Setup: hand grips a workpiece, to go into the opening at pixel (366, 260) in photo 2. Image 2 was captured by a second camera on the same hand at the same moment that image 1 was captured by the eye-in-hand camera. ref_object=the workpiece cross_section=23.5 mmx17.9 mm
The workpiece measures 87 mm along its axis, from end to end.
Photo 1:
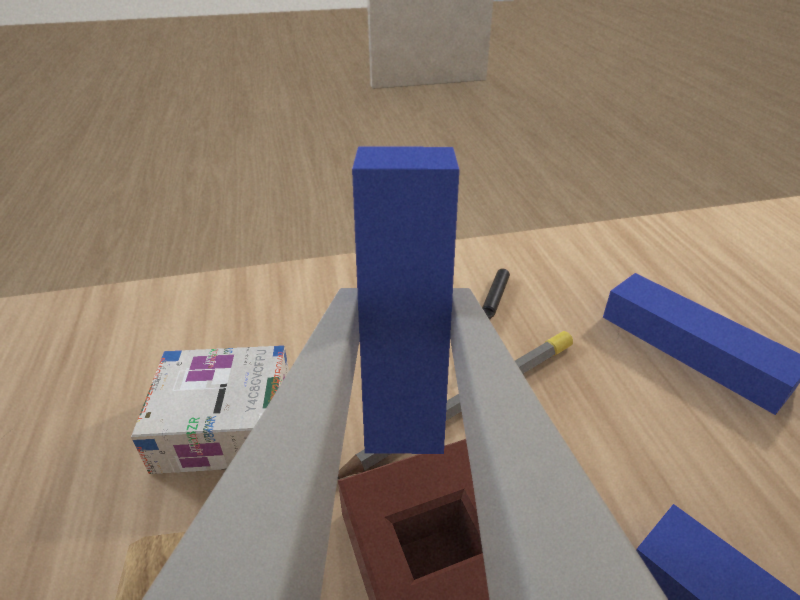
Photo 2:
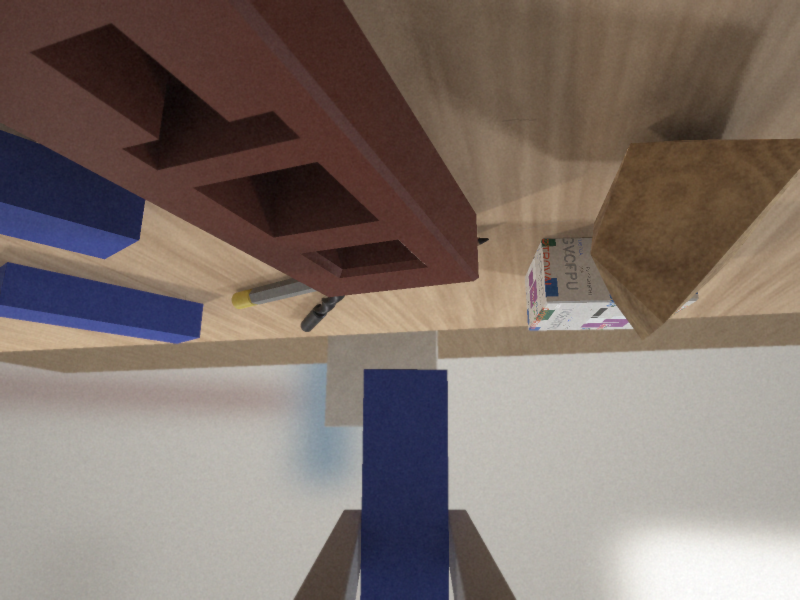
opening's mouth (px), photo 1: [439, 533]
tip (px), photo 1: [404, 432]
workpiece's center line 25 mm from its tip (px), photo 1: [404, 368]
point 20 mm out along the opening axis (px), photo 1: [441, 498]
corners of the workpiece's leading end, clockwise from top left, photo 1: [368, 412], [440, 412], [443, 454], [364, 454]
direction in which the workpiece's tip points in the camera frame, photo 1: [0.00, 0.87, 0.50]
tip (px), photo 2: [405, 369]
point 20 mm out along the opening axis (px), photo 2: [364, 330]
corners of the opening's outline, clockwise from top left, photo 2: [310, 255], [394, 243], [419, 266], [342, 275]
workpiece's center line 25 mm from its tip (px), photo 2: [405, 456]
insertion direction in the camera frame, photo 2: [0.00, -0.96, 0.28]
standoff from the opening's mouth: 28 mm
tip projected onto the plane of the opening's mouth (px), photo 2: [405, 280]
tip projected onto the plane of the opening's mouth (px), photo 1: [404, 483]
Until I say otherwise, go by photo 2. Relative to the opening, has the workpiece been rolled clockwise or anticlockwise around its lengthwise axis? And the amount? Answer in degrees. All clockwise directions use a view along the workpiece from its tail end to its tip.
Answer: 21 degrees clockwise
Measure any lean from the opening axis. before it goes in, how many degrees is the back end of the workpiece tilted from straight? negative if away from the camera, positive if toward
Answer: -8°
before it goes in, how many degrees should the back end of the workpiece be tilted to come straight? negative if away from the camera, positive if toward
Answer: +8°
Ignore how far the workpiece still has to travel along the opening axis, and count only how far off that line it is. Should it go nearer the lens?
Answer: Yes
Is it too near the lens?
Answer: No
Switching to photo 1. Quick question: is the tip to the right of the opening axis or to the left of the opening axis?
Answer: left
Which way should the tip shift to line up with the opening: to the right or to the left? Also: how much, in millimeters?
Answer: 12 mm right
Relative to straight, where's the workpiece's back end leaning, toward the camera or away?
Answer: It's leaning away from the camera.
